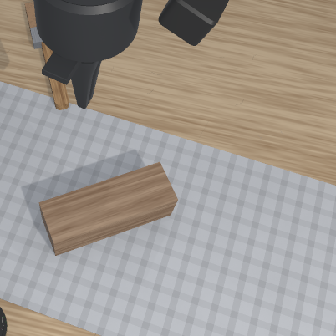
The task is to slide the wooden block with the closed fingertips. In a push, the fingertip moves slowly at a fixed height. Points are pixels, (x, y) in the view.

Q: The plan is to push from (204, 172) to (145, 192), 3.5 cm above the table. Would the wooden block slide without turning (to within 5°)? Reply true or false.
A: true
